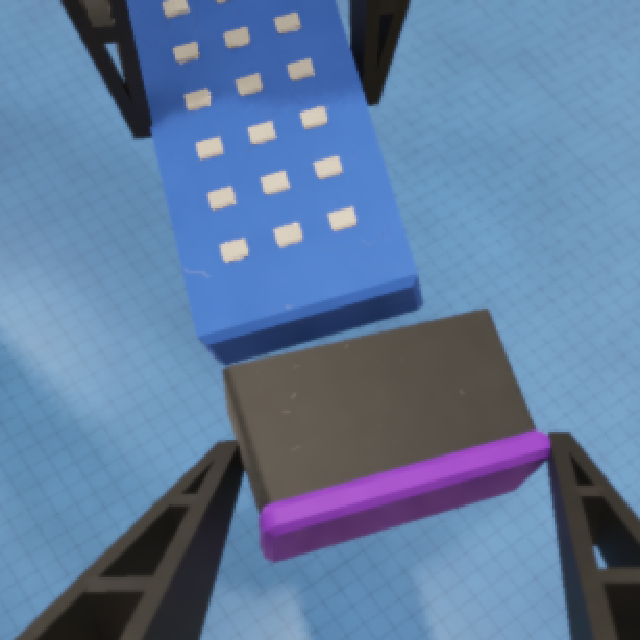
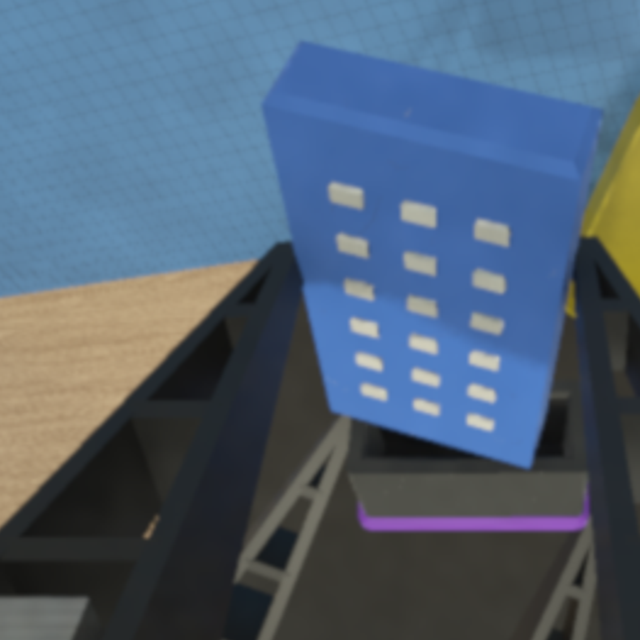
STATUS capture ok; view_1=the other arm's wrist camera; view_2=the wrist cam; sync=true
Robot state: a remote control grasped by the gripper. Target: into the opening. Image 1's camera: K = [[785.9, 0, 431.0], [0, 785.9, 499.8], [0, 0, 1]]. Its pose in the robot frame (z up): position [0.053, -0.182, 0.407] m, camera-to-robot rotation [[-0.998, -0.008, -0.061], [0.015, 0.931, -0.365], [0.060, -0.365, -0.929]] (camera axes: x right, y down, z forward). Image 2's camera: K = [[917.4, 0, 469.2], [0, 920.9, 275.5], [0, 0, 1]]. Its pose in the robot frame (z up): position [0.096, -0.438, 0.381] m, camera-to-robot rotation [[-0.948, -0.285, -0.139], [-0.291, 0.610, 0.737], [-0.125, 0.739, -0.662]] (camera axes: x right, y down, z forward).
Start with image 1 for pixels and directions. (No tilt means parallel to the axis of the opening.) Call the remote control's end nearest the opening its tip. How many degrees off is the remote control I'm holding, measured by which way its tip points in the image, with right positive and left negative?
-4°
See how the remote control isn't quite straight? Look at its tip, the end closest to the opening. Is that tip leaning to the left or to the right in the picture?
Left
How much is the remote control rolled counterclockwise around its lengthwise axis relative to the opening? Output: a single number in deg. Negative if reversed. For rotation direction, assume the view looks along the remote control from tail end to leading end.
-16
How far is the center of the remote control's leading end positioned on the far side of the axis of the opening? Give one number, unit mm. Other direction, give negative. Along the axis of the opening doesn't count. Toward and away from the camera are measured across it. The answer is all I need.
-3
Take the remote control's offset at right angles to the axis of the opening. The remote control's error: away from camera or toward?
Toward the camera.
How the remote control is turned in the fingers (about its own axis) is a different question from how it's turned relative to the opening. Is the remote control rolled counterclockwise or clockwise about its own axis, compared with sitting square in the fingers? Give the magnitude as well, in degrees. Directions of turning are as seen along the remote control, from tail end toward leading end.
clockwise, 16 degrees
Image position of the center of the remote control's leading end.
(316, 327)
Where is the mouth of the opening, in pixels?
(356, 362)
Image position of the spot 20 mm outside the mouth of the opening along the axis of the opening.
(326, 276)
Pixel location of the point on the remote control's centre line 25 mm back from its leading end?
(288, 219)
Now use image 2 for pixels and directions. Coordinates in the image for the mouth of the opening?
(467, 425)
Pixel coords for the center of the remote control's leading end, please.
(438, 414)
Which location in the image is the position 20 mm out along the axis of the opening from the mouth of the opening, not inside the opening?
(462, 383)
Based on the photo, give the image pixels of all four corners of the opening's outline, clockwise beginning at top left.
(370, 397), (567, 395), (570, 455), (365, 456)
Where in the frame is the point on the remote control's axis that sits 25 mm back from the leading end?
(437, 356)
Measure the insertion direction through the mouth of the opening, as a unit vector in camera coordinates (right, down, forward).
[0.05, 0.57, 0.82]
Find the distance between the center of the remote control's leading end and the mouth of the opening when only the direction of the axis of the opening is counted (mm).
9 mm
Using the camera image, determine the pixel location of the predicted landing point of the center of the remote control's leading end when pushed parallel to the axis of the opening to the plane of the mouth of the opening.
(441, 432)
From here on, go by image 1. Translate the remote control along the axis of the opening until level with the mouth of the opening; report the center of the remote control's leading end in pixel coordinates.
(329, 365)
